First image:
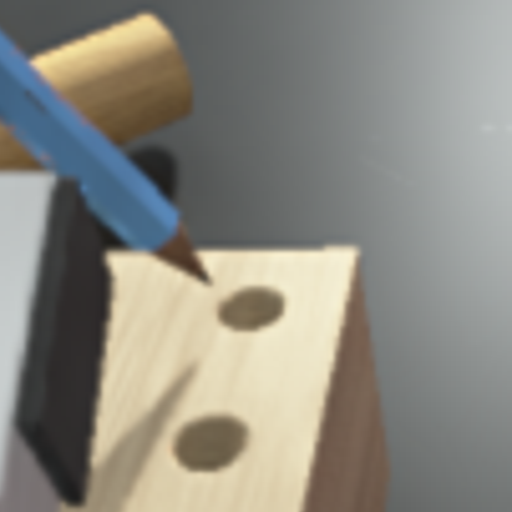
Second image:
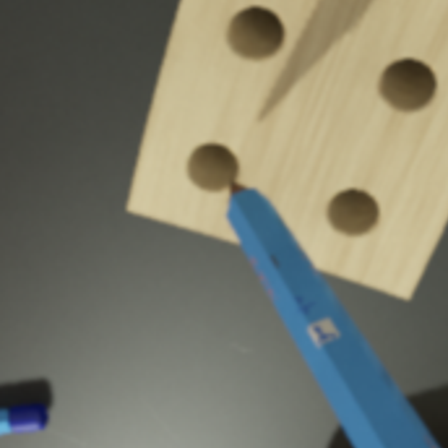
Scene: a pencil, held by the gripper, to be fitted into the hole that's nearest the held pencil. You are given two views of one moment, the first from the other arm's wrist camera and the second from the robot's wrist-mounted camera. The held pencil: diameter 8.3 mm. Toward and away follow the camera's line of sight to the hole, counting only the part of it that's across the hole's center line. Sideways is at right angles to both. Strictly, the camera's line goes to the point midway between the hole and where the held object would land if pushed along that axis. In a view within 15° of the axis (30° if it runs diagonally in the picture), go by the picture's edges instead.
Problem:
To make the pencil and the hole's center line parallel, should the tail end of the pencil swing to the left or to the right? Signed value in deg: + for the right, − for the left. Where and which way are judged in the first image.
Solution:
25
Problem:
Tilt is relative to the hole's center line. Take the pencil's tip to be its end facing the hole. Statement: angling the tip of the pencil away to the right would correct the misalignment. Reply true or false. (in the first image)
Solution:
false
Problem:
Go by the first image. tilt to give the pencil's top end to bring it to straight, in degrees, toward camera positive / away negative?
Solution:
-4°
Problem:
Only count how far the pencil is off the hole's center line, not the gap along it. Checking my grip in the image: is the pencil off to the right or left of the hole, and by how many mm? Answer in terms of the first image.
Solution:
Left, 5.1 mm
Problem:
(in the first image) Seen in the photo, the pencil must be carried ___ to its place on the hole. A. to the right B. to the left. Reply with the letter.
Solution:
A
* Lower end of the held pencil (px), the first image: (210, 283)
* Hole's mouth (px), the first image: (251, 308)
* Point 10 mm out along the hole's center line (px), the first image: (239, 256)
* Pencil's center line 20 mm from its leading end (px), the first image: (124, 200)
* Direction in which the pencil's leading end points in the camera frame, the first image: [0.50, 0.58, 0.64]
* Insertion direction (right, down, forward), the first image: [0.10, 0.79, 0.61]
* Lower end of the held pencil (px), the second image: (232, 183)
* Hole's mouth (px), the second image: (212, 166)
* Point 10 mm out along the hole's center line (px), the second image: (199, 190)
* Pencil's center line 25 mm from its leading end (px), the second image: (264, 235)
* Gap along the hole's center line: 5.7 mm
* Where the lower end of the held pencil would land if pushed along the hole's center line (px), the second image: (239, 169)
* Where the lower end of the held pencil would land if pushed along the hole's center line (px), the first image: (217, 313)
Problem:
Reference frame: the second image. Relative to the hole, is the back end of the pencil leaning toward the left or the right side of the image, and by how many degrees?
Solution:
Toward the right side, 20 degrees
